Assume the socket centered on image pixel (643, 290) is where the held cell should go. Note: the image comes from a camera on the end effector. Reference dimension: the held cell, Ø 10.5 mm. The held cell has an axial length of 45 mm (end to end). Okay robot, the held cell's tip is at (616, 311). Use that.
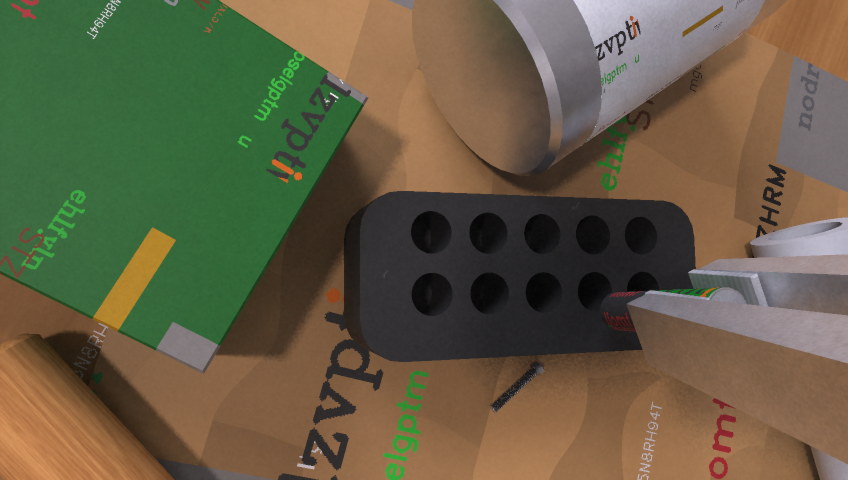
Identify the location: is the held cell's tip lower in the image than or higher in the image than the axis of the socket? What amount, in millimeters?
Lower, 6 mm

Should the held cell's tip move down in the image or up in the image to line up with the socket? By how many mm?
Up, 6 mm

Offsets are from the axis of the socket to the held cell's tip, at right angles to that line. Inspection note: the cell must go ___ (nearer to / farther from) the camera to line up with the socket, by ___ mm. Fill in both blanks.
Farther from, 14 mm

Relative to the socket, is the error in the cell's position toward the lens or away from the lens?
Toward the lens

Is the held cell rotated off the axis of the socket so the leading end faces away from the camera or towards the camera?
Away

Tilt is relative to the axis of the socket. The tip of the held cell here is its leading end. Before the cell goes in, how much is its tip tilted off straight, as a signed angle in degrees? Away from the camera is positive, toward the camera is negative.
+5.6°

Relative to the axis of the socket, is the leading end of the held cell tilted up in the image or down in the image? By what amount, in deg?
Down, 1.6°
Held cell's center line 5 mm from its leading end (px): (626, 311)
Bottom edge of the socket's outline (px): (643, 310)
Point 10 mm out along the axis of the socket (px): (666, 291)
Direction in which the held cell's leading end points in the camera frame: [-0.20, 0.11, 0.97]
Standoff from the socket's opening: 7 mm
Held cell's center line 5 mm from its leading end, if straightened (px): (628, 311)
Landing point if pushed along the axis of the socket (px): (601, 310)
